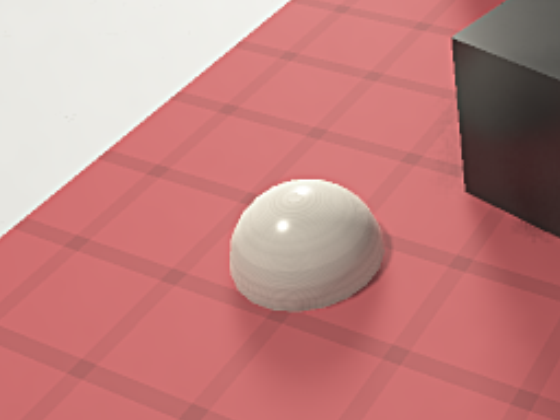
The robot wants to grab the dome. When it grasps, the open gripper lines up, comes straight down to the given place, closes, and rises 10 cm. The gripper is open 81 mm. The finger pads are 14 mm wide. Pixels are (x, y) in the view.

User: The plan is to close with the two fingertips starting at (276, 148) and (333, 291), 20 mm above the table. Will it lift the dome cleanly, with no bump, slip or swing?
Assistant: No
